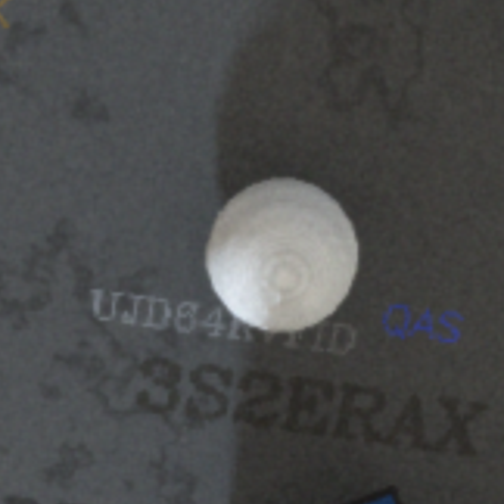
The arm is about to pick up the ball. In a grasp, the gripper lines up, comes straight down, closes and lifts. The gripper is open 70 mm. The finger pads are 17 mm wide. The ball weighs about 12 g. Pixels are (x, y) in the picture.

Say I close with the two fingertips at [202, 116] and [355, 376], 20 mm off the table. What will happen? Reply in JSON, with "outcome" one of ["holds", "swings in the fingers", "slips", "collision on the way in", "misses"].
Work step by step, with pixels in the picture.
Way in: clear.
The fingers overlap it by 15 mm from their tips.
Width at the pads: 32 mm
Once gripped, the pads press on it about 10° from head-on.
Weight: about 12 g
Center of mass: [282, 255], 1 mm horizontally from the middle of where it's gripped
The pads can hold that.
Answer: {"outcome": "holds"}
